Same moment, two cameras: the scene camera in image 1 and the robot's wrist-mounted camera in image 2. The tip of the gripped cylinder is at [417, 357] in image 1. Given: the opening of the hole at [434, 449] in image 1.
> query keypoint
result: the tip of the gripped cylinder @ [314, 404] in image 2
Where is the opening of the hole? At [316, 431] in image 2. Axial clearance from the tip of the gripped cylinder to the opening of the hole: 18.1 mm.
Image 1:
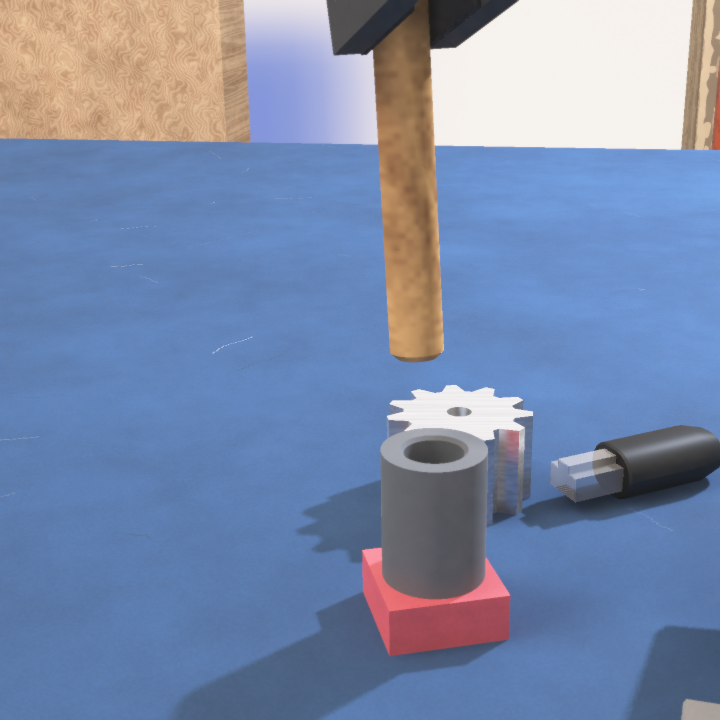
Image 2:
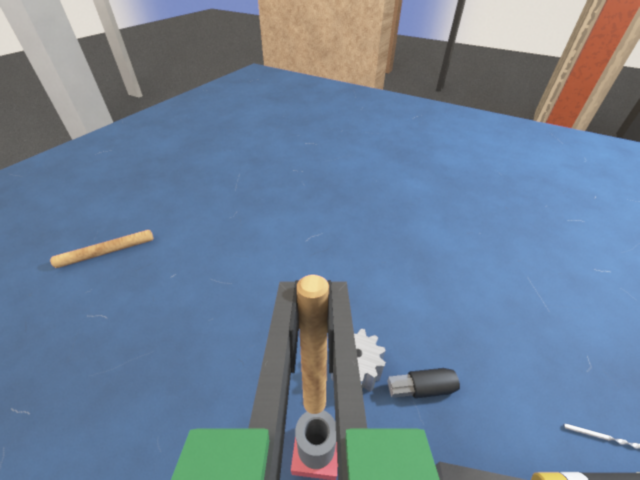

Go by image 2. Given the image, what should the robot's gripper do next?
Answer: Swing the gripped cylinder's top 7° towards the camera, pivoting on its leading end. Move the gripped cylinder 1.0 mm right and 7.2 mm towards the camera. Then push it straight in.
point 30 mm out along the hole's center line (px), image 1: [434, 312]
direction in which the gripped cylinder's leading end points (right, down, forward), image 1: [0.06, 0.97, 0.25]
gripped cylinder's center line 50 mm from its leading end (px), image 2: [313, 345]
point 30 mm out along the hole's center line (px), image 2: [316, 410]
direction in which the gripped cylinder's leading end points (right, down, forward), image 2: [0.00, 0.80, 0.61]
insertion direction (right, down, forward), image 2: [-0.01, 0.72, 0.69]
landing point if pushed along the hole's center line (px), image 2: [314, 416]
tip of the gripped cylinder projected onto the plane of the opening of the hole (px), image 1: [417, 436]

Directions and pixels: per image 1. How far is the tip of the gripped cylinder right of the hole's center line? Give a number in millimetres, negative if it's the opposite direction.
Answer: -3.5
